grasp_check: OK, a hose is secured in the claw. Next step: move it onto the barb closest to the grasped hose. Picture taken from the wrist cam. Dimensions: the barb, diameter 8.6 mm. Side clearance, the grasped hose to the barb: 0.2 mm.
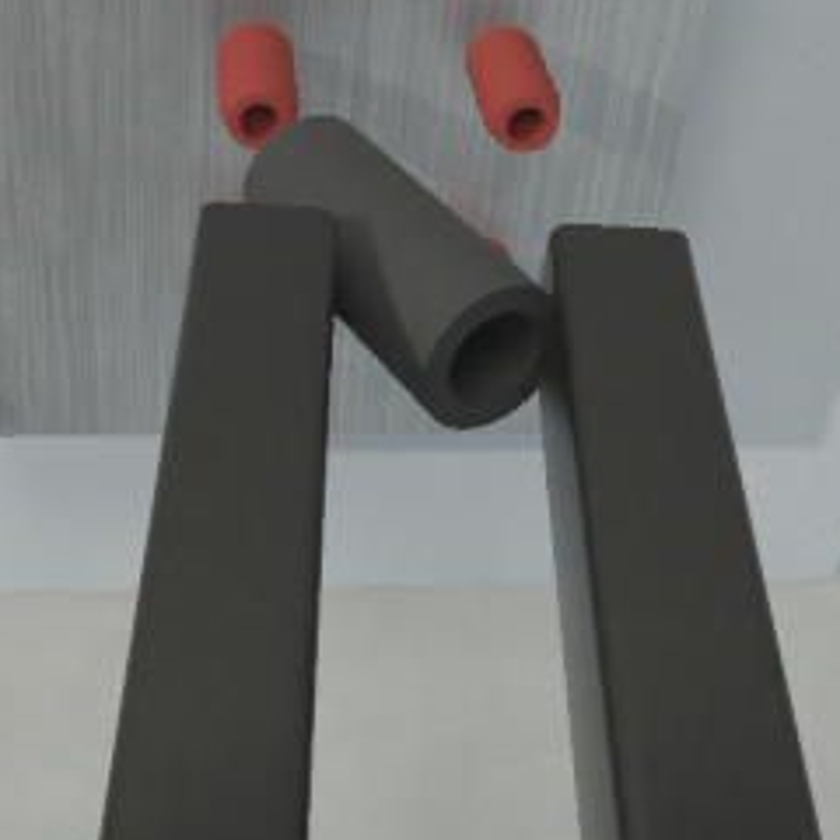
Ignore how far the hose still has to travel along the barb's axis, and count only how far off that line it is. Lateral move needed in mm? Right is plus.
-4.0 mm
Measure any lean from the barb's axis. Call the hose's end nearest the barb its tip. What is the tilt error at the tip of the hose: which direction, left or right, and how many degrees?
Left, 25°
